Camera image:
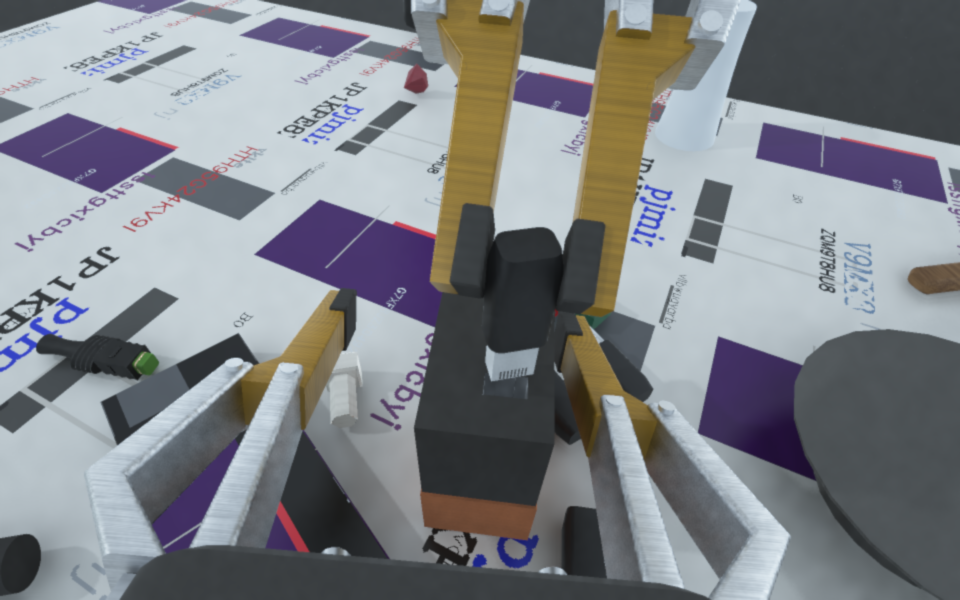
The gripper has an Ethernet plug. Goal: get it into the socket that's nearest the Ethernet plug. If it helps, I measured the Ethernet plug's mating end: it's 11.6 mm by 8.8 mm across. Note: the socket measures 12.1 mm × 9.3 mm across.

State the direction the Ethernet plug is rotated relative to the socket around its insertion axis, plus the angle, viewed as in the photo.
counterclockwise, 19°

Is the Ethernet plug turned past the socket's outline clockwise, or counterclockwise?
counterclockwise

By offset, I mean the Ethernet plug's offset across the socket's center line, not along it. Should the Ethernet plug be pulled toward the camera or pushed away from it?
pulled

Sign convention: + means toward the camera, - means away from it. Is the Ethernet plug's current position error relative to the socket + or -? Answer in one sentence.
The error is -.

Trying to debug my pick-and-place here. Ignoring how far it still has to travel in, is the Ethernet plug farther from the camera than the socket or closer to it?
Farther
